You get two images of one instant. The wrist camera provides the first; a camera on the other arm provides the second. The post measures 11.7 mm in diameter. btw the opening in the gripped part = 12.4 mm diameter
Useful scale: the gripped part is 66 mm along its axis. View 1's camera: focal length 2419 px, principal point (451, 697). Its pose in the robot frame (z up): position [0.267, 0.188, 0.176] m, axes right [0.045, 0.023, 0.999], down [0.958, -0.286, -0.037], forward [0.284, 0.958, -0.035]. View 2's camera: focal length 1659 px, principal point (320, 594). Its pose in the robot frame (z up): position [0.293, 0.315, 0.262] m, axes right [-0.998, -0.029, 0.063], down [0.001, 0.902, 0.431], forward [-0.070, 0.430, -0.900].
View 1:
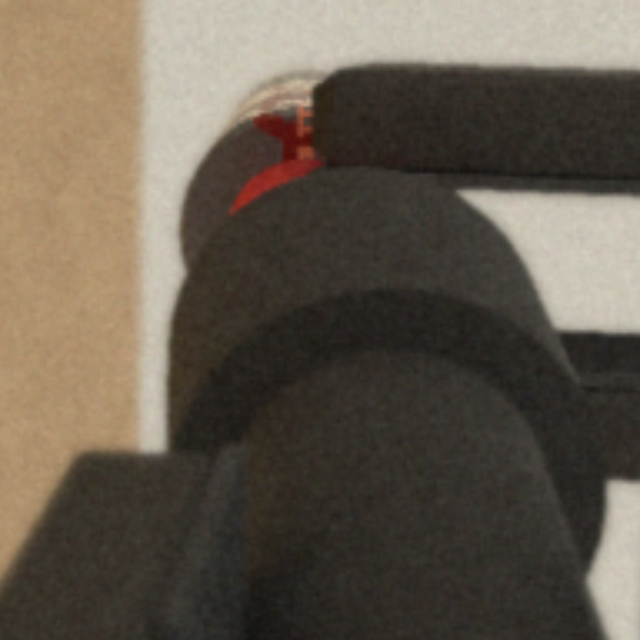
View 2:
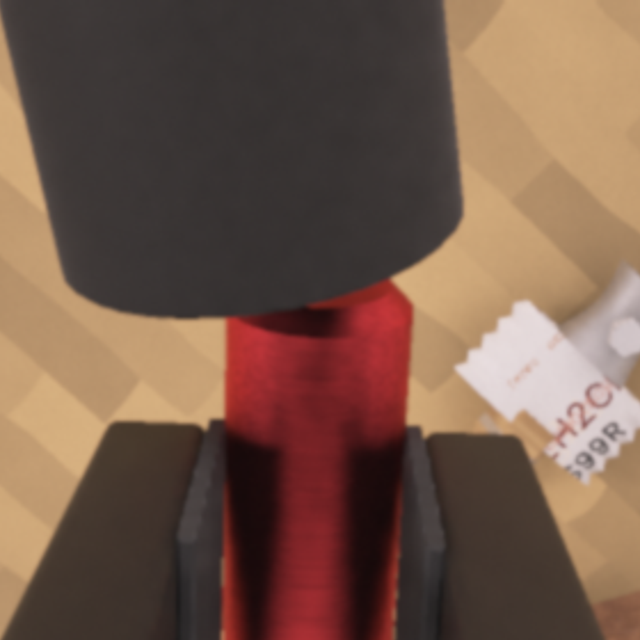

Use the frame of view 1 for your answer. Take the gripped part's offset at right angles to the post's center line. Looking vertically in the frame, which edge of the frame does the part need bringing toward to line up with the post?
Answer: The top edge
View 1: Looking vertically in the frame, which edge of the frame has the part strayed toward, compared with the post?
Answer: The bottom edge
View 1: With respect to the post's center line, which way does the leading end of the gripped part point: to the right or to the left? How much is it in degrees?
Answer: left, 3°
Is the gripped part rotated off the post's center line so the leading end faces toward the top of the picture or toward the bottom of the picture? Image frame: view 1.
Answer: up
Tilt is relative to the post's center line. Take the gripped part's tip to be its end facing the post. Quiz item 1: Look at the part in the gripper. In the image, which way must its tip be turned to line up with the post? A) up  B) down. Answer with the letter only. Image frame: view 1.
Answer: B
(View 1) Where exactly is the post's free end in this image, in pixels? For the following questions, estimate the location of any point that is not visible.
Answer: (300, 289)
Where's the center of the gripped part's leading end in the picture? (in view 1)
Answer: (358, 354)
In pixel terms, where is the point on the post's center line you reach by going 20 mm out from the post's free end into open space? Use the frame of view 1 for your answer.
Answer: (296, 333)
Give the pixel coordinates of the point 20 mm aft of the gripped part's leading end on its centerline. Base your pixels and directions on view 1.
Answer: (381, 471)
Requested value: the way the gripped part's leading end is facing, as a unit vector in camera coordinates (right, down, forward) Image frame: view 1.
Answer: [-0.10, -0.45, 0.89]
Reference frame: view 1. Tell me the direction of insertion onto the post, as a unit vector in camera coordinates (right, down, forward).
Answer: [-0.05, -0.28, 0.96]
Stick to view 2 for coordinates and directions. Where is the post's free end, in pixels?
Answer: (320, 282)
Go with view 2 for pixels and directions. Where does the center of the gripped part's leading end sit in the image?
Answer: (262, 236)
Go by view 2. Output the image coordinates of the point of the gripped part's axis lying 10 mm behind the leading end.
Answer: (233, 64)
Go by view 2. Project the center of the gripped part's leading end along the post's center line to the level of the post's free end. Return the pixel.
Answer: (261, 300)
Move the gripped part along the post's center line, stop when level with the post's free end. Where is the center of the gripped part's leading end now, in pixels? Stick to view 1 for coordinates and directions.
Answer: (357, 345)
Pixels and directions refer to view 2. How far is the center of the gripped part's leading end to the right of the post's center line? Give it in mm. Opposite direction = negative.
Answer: -3.5
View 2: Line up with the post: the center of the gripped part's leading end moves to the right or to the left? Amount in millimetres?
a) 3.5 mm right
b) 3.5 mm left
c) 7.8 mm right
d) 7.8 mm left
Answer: a
